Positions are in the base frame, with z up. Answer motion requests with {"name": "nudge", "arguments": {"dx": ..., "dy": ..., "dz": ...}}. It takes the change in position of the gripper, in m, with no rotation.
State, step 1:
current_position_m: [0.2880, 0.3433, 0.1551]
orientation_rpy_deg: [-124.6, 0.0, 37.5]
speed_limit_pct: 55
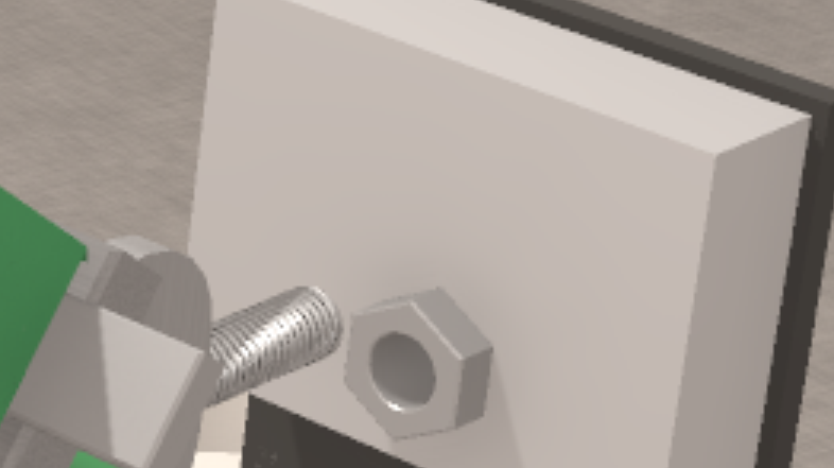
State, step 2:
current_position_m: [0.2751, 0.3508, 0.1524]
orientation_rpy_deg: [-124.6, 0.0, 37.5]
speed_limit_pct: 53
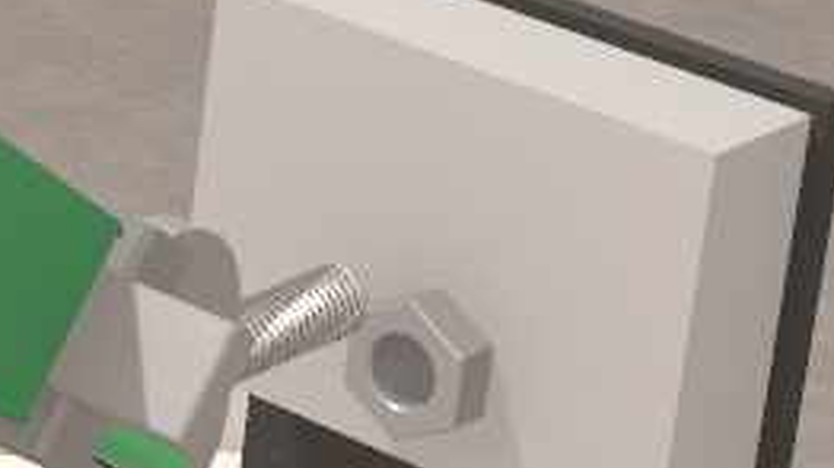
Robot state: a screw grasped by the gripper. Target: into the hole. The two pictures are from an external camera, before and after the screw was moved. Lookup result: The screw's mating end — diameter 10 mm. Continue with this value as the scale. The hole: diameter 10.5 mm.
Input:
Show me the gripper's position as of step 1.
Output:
[0.2880, 0.3433, 0.1551]
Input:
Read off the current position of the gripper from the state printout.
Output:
[0.2751, 0.3508, 0.1524]
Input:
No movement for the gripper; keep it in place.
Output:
{"name": "nudge", "arguments": {"dx": 0.0000, "dy": 0.0000, "dz": 0.0000}}
